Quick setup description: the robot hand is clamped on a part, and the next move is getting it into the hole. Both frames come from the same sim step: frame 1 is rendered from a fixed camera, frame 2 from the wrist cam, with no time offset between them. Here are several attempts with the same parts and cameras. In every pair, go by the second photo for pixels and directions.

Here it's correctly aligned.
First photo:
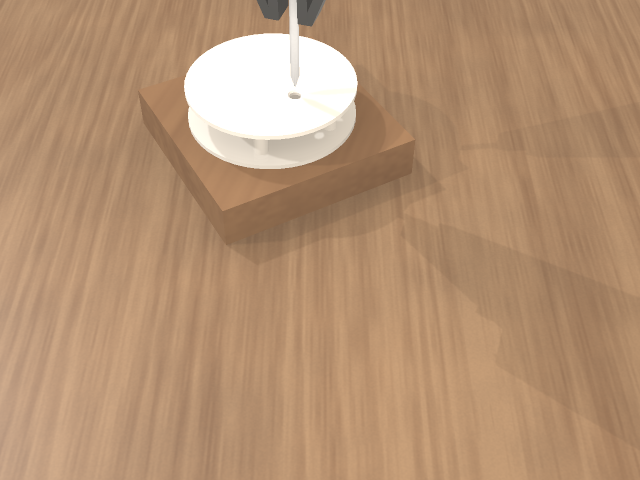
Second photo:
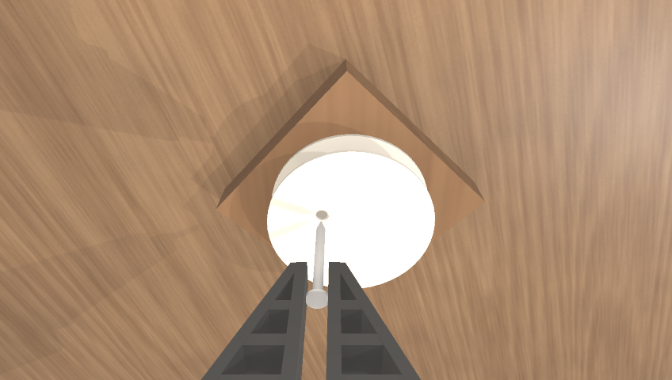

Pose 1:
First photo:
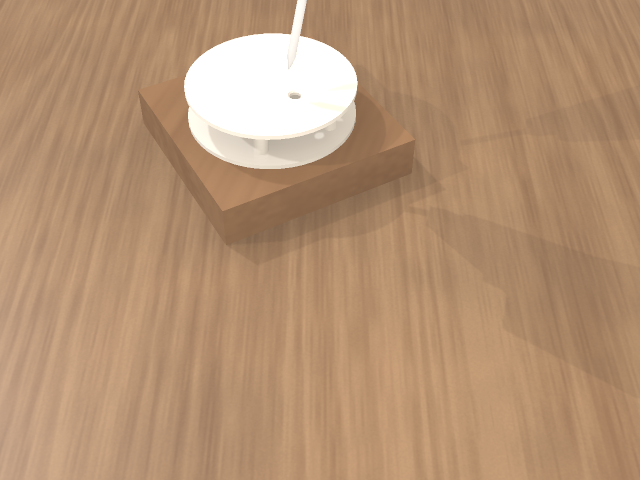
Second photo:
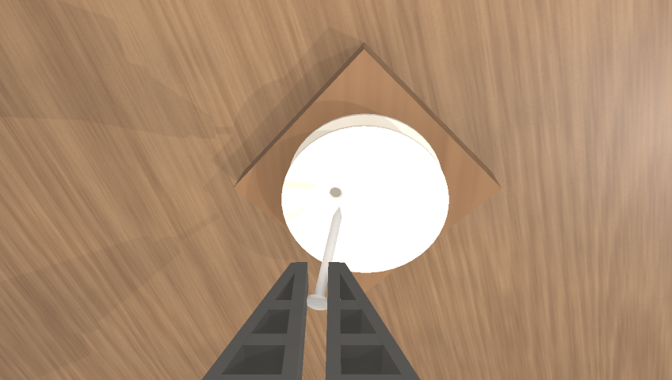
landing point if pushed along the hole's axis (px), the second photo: [341, 193]

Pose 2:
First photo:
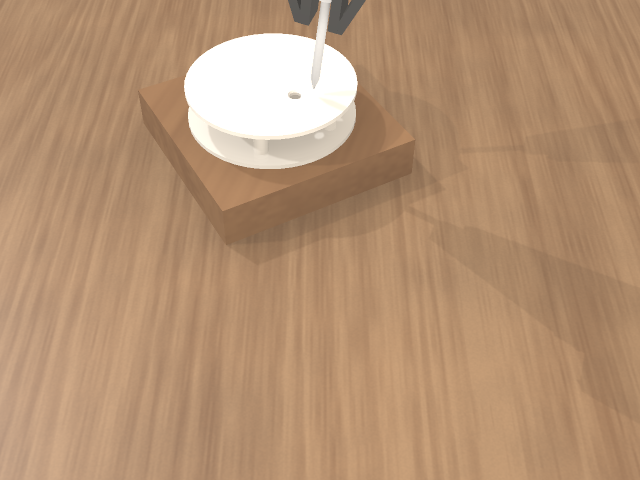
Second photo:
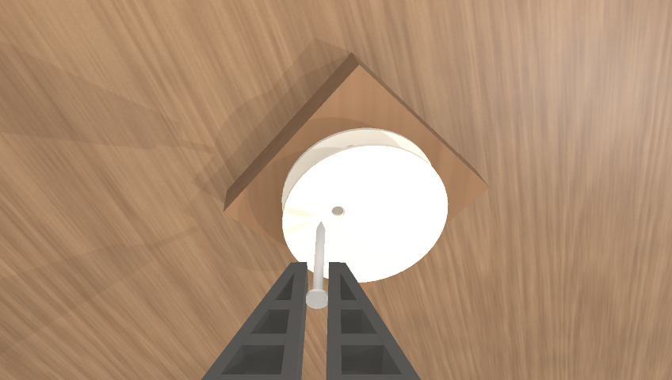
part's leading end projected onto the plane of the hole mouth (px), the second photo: [320, 217]

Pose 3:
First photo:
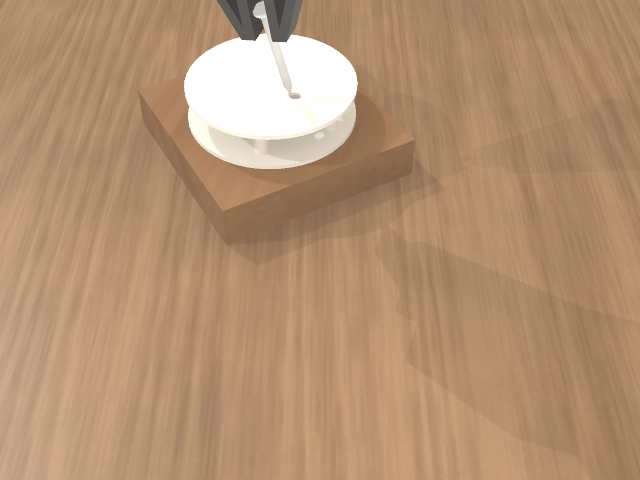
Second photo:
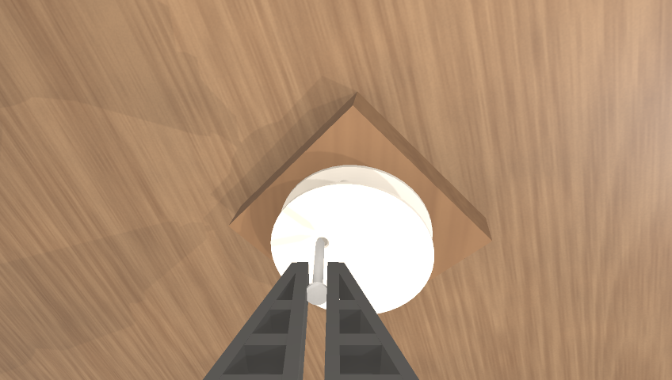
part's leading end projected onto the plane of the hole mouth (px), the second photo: [322, 232]

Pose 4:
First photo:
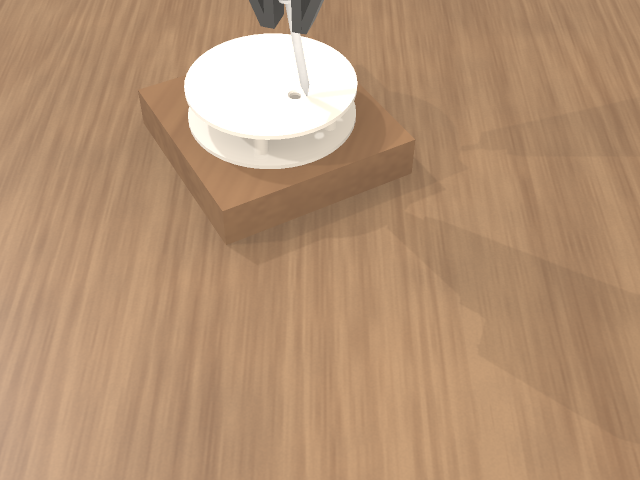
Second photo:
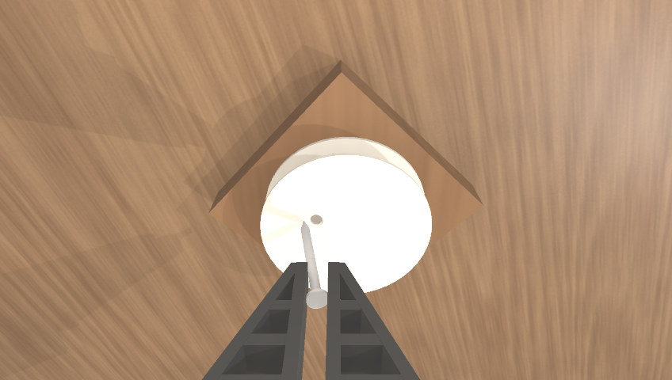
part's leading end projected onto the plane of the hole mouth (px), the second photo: [303, 221]
